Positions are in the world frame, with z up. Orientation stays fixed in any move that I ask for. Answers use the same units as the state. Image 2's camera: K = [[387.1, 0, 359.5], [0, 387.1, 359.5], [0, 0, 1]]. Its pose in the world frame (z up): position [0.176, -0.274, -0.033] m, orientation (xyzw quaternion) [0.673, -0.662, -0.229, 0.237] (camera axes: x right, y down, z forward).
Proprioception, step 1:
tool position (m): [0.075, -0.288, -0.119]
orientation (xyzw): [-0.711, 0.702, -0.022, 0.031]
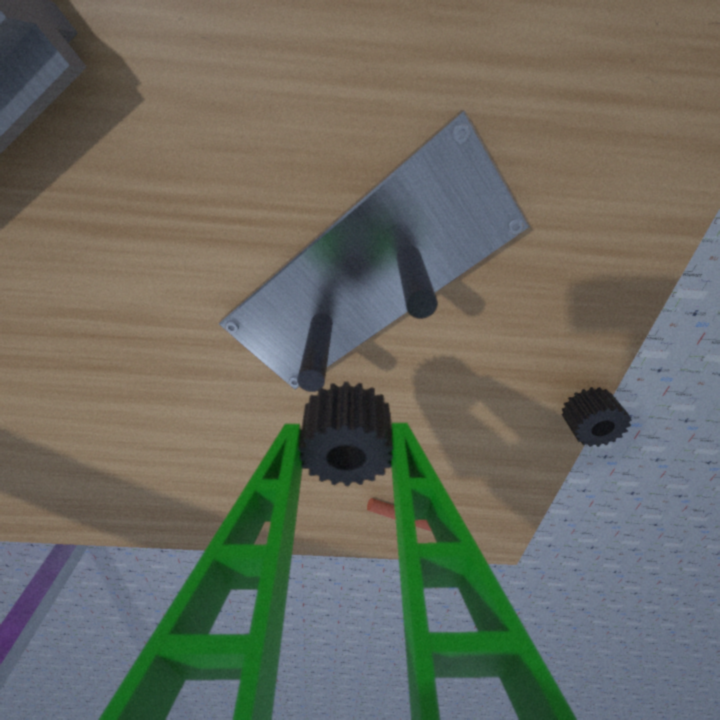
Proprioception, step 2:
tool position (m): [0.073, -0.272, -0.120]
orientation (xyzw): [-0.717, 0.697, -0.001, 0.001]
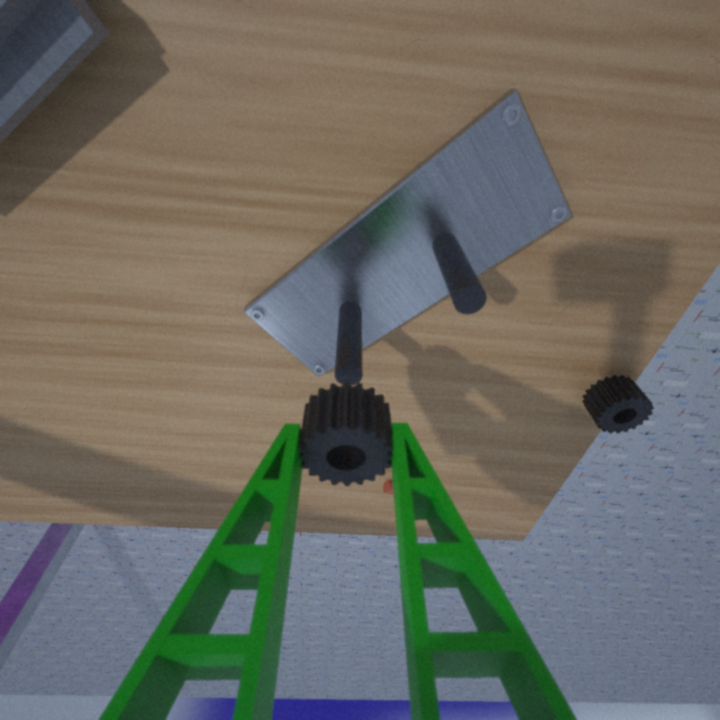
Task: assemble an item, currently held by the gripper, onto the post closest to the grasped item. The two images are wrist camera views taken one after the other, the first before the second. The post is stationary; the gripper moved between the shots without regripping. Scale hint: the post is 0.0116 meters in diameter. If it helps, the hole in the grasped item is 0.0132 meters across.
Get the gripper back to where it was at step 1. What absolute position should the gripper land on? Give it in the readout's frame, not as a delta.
[0.075, -0.288, -0.119]
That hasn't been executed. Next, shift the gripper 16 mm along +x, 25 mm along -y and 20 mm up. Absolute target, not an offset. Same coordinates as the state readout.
[0.089, -0.297, -0.100]
